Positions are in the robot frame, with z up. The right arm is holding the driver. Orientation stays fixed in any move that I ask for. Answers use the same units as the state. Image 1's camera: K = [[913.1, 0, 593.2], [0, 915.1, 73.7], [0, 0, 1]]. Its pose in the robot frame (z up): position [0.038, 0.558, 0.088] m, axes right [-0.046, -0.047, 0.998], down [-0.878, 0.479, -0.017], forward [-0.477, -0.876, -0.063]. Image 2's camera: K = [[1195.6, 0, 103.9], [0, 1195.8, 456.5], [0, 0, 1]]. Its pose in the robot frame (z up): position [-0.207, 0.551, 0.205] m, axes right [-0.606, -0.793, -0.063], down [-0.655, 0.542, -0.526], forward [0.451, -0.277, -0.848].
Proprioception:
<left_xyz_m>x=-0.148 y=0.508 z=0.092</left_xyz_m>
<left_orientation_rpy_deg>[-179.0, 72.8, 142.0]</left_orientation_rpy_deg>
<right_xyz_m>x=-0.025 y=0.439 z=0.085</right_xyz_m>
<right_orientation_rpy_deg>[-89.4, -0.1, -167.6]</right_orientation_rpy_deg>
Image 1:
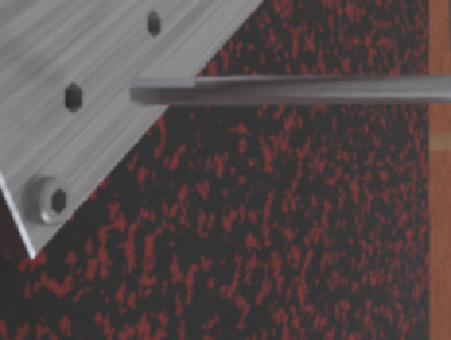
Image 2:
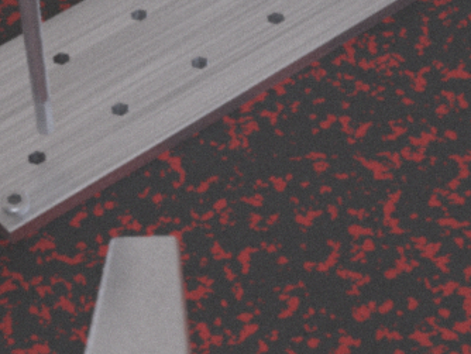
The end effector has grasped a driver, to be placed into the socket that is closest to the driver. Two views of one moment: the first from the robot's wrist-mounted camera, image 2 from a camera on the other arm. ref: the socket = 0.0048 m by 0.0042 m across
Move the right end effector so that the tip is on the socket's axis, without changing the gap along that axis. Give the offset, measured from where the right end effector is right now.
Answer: x=0.001 y=0.003 z=0.000

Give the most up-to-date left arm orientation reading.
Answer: [-179.0, 72.8, 142.0]
